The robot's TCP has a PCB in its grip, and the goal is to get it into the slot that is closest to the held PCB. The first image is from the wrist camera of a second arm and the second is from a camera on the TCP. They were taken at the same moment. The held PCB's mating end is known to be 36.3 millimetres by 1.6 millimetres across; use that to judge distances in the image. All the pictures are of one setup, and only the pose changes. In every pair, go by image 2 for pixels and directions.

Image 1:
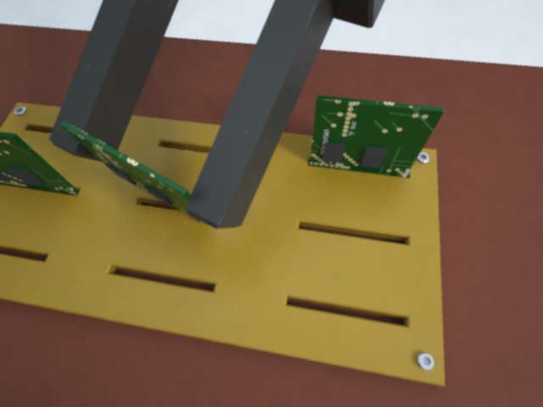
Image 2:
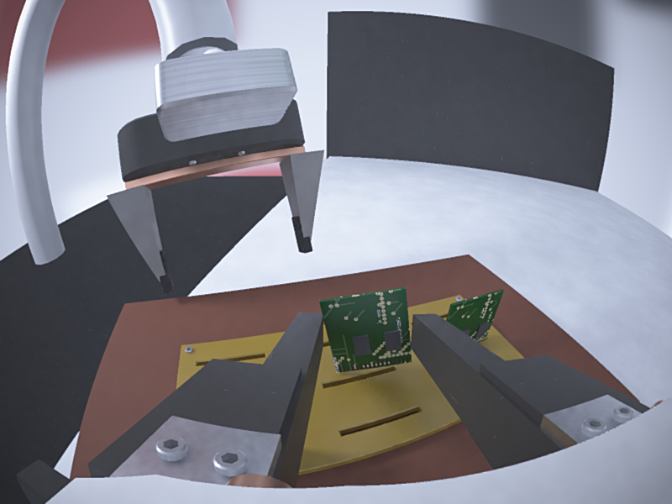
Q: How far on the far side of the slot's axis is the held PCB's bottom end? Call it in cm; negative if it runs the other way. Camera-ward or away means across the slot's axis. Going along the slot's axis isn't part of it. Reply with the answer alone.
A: 0.29

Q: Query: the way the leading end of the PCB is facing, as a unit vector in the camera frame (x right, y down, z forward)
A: [0.18, 0.93, 0.31]

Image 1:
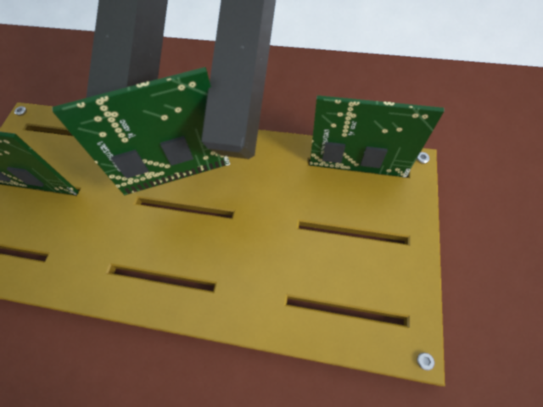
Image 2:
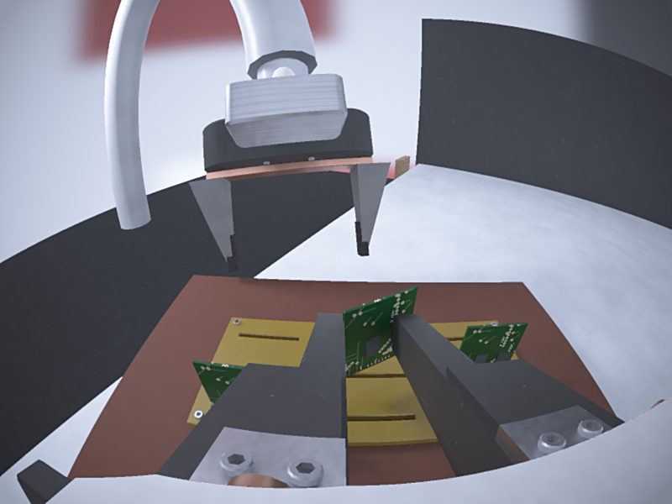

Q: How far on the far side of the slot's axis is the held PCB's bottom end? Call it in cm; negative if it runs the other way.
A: -0.40

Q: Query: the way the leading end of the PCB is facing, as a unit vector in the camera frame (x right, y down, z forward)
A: [0.00, 0.89, 0.46]

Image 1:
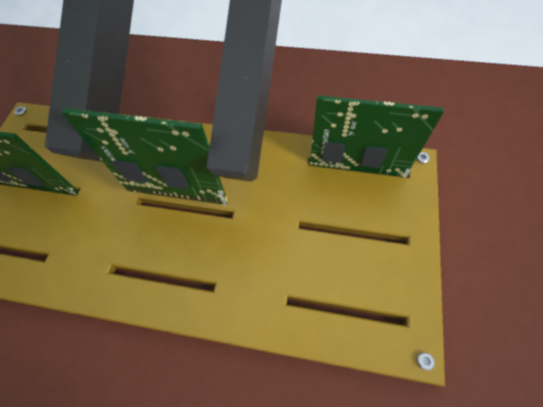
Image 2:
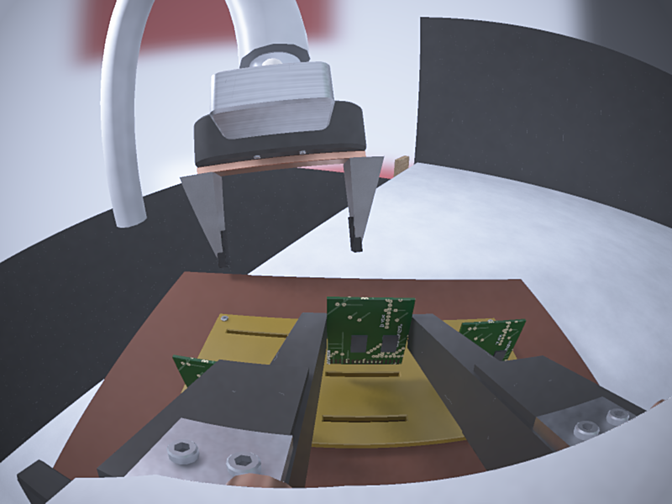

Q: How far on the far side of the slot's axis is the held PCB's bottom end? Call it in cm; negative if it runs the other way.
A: 0.00

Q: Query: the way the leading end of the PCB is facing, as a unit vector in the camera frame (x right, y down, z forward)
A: [-0.01, 0.89, 0.46]
